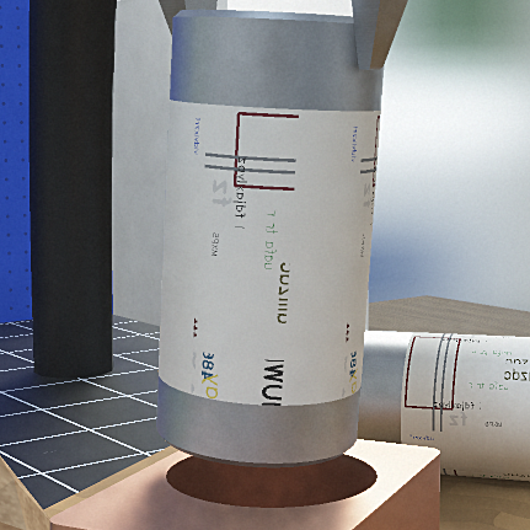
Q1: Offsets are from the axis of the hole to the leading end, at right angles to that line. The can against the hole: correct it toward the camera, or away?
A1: toward the camera
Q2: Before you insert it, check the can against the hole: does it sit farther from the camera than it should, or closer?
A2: Farther
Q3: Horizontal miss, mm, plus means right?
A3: -4.7 mm
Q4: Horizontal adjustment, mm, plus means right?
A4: 4.7 mm
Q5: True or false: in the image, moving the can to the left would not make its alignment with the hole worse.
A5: False
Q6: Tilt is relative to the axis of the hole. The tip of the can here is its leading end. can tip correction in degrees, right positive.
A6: 3.6
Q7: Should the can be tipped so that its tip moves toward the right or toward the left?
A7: Its tip should move toward the right.
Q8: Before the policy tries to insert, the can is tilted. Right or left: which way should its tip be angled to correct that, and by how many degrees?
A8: Right, 3.6 degrees
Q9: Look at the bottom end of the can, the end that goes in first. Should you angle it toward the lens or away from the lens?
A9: toward
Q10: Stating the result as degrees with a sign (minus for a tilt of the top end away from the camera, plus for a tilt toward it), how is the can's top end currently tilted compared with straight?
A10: +2.6°
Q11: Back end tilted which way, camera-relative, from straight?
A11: Toward the camera.
